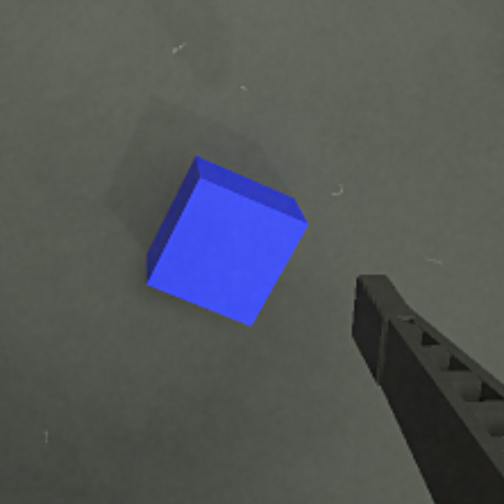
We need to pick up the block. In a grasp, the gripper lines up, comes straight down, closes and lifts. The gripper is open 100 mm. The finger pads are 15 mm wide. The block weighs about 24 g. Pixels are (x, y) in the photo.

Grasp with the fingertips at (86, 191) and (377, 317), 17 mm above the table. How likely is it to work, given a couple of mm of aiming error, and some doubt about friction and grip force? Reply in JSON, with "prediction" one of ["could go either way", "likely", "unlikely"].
{"prediction": "likely"}
